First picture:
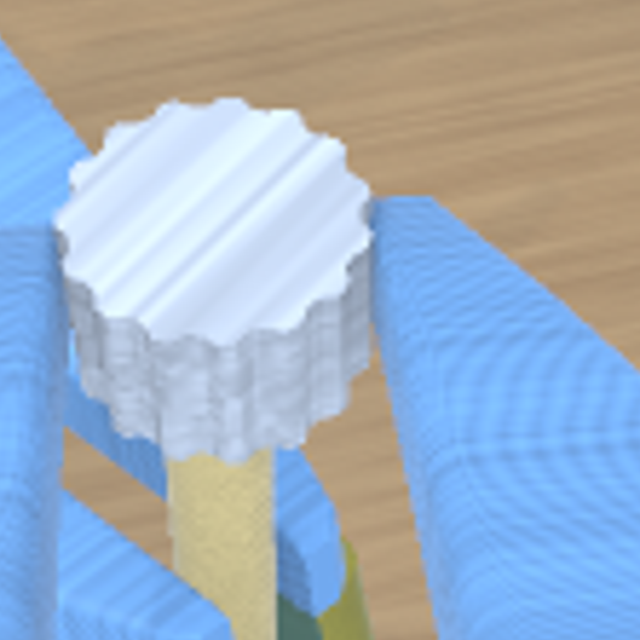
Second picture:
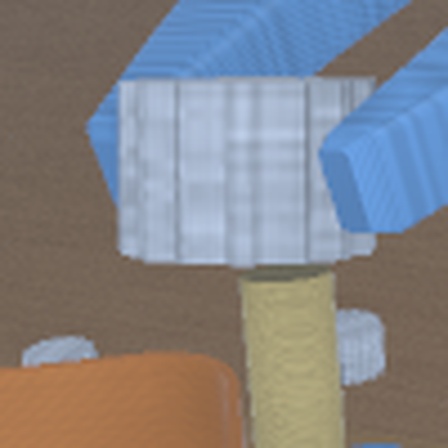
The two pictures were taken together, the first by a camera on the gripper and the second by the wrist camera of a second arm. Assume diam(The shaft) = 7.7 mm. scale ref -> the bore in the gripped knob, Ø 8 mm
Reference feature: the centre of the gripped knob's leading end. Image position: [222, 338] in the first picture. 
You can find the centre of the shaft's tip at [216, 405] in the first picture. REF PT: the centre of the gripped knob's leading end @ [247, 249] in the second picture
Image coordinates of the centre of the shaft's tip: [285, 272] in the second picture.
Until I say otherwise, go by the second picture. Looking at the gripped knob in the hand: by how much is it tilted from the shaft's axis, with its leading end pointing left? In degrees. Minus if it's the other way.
4.6
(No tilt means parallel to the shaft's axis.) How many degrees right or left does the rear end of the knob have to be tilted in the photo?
4.6° left.
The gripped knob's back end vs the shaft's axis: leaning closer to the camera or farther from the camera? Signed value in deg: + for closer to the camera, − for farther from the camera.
-3.9
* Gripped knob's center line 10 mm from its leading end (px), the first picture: [215, 251]
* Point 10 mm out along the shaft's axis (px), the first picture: [210, 308]
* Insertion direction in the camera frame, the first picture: [0.00, 0.73, 0.68]
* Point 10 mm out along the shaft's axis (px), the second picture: [275, 151]
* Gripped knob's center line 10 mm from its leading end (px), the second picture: [246, 125]
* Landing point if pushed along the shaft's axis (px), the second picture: [249, 281]
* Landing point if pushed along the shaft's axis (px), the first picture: [223, 363]
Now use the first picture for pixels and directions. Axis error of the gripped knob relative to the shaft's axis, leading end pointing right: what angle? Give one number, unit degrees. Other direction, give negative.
0.9
